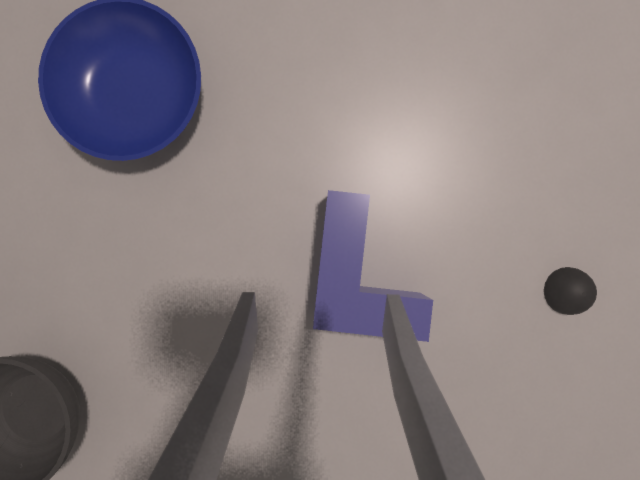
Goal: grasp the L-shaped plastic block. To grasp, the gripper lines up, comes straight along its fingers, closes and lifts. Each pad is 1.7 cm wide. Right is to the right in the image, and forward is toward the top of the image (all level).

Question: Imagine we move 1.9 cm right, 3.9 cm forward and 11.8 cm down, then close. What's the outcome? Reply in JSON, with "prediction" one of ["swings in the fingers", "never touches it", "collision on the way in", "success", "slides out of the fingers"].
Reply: {"prediction": "success"}
